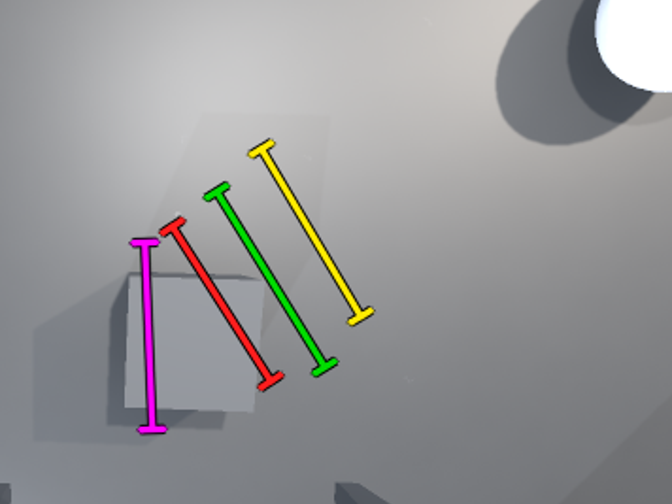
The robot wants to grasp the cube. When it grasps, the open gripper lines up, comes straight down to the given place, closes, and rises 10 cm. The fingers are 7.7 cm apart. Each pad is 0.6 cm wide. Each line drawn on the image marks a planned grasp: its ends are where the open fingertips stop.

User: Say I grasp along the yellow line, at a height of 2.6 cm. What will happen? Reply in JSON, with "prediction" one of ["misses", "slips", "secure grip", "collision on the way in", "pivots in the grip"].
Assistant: {"prediction": "misses"}
